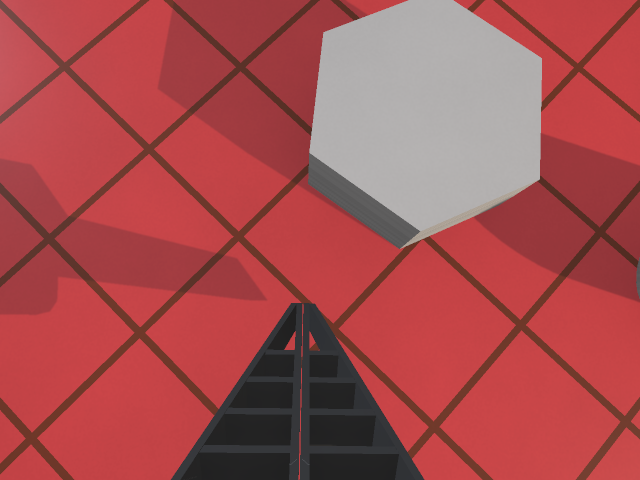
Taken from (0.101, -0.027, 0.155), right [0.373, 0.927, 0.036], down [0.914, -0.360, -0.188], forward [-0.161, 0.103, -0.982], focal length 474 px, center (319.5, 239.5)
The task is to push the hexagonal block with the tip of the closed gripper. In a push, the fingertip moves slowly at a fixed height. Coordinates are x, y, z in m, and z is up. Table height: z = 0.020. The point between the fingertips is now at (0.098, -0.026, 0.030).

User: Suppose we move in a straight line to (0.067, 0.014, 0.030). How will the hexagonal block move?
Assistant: It slides along with almost no turn.

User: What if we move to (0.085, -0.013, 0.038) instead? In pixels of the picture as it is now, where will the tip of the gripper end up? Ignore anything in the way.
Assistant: (331, 250)

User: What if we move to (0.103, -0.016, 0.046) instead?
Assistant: (351, 321)

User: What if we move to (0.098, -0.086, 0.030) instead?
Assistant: (75, 408)

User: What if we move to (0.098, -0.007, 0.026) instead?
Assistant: (367, 290)
